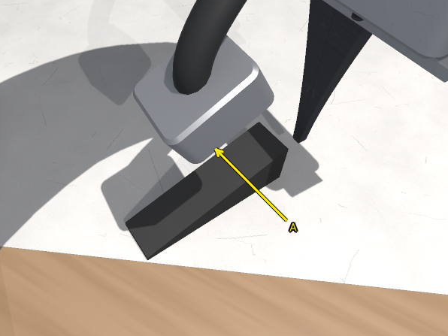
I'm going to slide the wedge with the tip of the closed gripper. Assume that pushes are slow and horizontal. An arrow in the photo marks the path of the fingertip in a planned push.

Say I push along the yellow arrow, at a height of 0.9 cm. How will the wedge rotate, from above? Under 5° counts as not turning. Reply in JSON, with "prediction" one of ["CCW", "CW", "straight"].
{"prediction": "CCW"}
